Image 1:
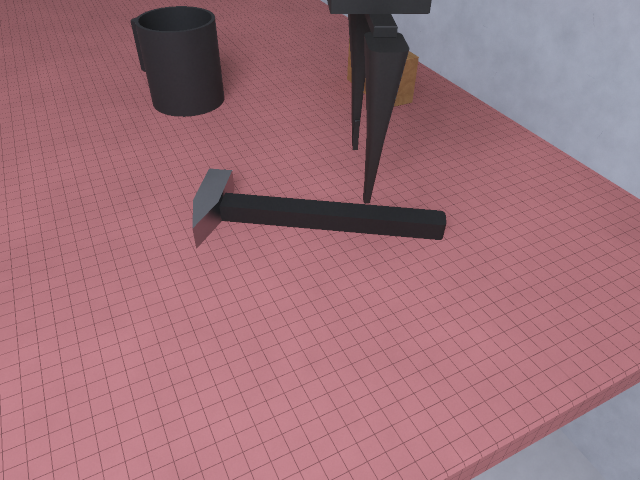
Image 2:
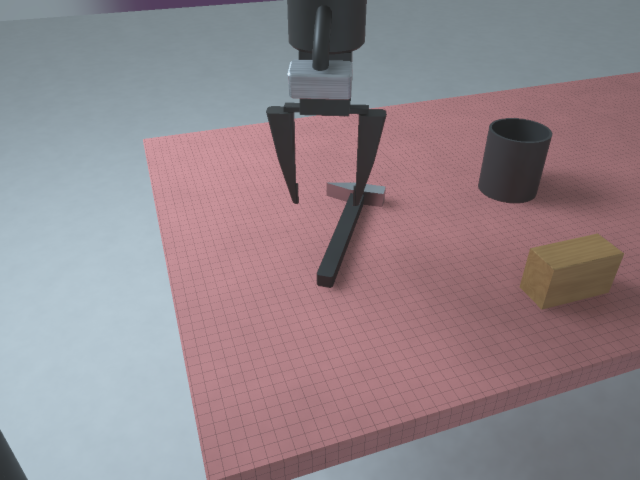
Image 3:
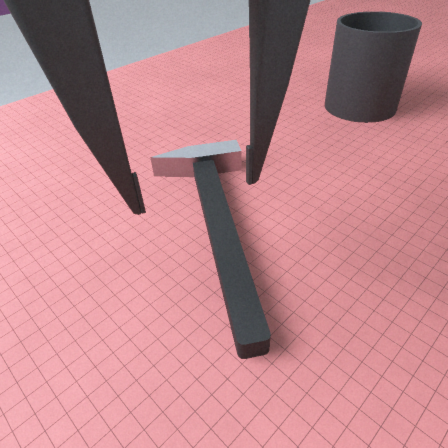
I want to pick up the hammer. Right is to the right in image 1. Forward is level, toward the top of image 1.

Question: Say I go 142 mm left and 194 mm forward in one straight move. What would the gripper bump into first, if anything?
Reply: The mug
